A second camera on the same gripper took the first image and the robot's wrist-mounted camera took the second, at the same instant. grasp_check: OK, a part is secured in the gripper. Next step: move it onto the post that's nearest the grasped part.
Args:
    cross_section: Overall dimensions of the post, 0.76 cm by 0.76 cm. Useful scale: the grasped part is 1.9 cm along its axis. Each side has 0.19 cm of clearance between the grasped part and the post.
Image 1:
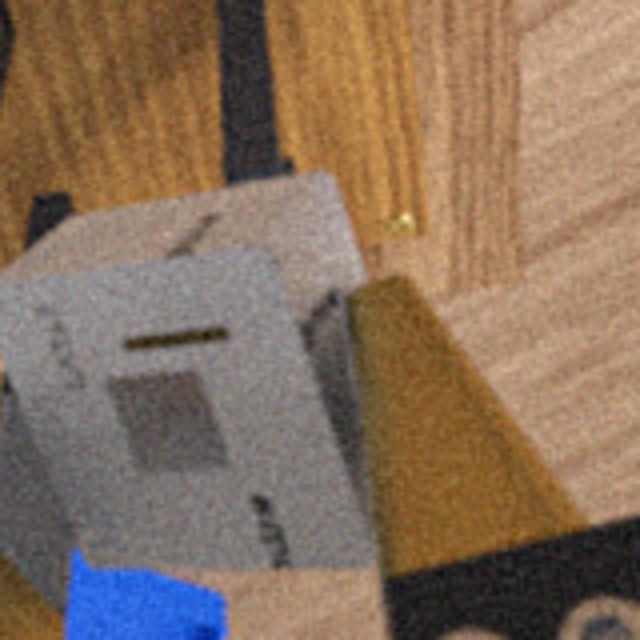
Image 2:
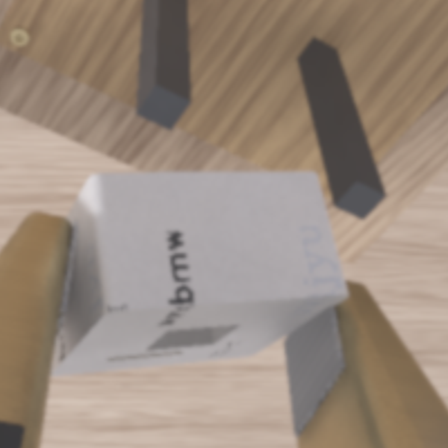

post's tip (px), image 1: [254, 192]
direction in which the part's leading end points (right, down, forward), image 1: [0.41, -0.33, 0.85]
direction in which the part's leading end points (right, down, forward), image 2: [-0.16, -0.86, 0.48]
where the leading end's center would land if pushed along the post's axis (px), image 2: [172, 121]
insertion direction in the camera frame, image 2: [-0.02, -0.55, 0.84]
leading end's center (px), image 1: [238, 332]
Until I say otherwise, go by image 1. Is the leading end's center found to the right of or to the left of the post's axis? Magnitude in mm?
3.1 mm left
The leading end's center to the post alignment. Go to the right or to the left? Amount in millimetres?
3.1 mm right
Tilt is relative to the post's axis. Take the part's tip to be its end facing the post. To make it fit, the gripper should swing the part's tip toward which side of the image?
Left
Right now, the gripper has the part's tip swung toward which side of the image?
Right
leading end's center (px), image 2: [172, 218]
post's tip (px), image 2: [163, 108]
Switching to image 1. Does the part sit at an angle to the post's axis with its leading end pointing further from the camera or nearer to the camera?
further
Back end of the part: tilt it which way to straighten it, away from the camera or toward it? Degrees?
Away from the camera, 17°
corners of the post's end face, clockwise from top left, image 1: [222, 175], [278, 166], [286, 209], [231, 216]
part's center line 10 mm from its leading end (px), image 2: [182, 279]
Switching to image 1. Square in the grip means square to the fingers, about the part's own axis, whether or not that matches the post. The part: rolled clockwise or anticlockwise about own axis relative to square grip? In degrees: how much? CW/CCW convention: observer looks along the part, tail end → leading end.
4° clockwise
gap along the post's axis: 26.4 mm
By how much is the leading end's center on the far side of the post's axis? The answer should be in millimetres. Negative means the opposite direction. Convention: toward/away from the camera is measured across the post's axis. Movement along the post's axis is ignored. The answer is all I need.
-1.4
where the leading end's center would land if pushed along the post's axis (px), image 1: [231, 185]
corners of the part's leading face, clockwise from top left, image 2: [91, 171], [320, 170], [231, 252], [40, 261]
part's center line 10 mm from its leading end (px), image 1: [203, 378]
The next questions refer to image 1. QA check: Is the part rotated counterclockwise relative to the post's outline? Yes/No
Yes
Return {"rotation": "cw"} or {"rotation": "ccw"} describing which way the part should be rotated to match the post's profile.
{"rotation": "cw"}
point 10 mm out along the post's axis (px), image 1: [258, 243]
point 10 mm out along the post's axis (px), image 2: [163, 141]
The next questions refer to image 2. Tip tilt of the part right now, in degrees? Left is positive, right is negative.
+9°
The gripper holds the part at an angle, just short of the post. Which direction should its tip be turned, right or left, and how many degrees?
Right, 9 degrees
